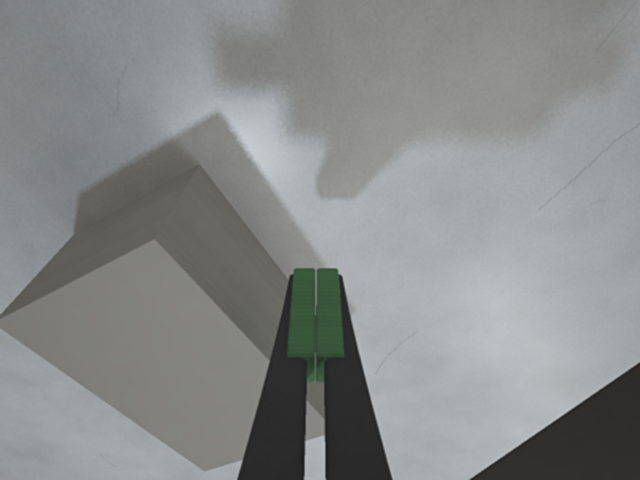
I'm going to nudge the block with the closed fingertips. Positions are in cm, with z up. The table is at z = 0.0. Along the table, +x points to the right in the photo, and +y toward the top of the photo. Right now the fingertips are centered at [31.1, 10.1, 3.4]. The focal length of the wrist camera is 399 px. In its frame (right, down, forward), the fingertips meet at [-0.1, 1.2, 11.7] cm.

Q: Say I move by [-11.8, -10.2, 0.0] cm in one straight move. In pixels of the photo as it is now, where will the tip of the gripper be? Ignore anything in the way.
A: [46, 461]

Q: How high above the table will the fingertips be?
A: 3.4 cm

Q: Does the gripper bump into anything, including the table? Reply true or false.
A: true
